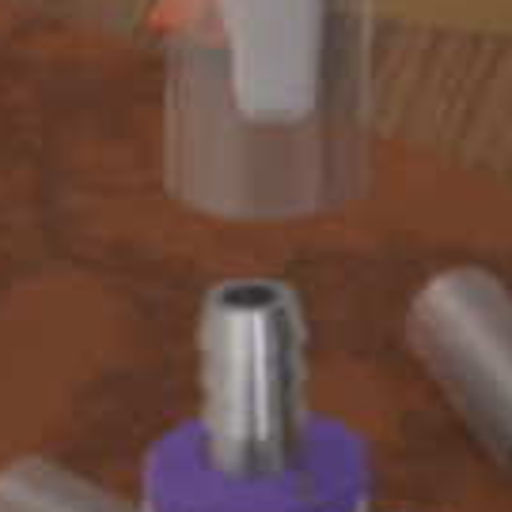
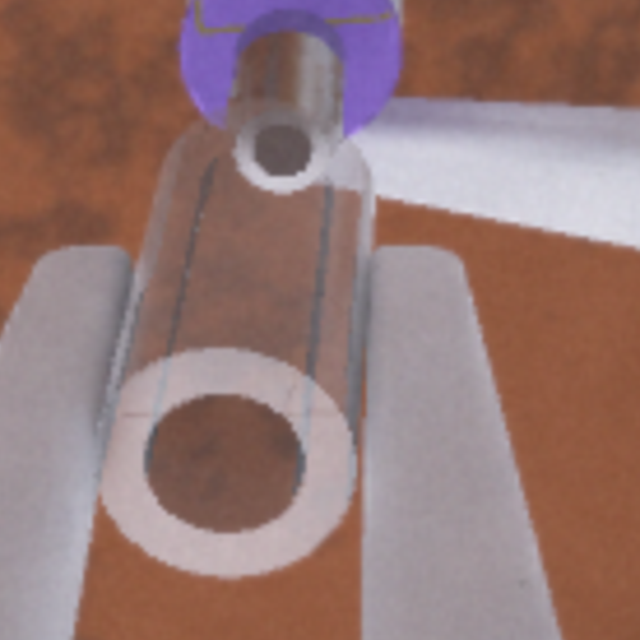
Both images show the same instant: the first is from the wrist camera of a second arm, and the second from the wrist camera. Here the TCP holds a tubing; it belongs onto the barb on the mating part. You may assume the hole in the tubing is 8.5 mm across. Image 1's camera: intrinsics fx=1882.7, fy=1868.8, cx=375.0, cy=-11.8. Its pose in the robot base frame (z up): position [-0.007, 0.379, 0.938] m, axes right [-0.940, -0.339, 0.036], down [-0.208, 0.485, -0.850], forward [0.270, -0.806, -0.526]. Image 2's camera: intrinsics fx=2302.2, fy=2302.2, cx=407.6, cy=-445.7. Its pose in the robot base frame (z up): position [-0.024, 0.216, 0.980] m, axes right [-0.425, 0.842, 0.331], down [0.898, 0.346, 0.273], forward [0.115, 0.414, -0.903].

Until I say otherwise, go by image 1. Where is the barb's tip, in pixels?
(249, 295)
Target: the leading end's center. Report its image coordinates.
(266, 191)
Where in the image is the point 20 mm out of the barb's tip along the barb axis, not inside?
(241, 22)
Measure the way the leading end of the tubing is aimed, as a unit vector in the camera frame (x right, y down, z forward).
[-0.02, 0.98, 0.19]
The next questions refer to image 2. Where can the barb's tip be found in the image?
(282, 150)
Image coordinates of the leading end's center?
(266, 195)
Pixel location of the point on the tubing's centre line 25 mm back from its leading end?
(227, 444)
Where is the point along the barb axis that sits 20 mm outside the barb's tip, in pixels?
(266, 337)
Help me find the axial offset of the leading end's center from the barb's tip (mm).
7.5 mm
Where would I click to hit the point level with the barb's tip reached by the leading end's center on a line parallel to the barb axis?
(272, 132)
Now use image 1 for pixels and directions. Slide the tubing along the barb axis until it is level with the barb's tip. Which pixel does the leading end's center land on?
(269, 291)
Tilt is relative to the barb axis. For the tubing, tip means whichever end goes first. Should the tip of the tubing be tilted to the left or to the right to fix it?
The tip should be tilted to the right.
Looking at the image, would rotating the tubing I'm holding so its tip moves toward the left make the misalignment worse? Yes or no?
Yes
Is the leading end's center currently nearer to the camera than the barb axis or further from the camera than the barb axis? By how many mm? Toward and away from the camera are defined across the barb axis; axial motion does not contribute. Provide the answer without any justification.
further, 0.7 mm
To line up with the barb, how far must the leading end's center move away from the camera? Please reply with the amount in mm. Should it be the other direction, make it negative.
-0.7
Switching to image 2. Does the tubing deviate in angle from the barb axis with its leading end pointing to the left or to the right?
right
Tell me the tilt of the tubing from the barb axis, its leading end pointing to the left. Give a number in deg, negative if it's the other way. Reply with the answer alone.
-1.9
